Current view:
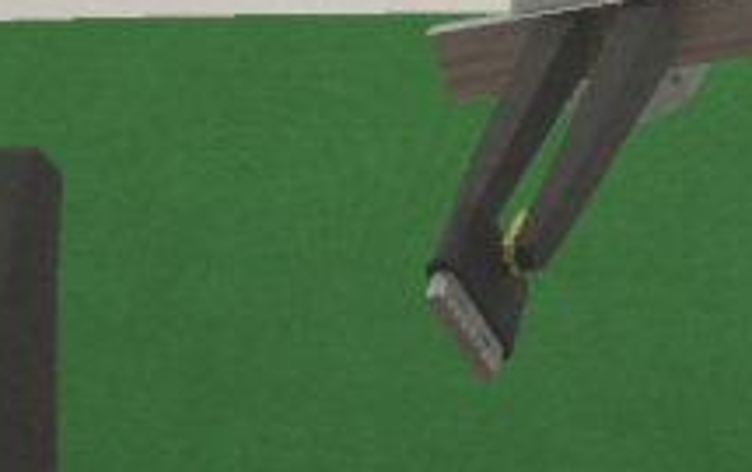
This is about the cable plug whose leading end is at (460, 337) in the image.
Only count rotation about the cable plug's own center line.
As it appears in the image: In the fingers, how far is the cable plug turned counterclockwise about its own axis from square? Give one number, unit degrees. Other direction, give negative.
14
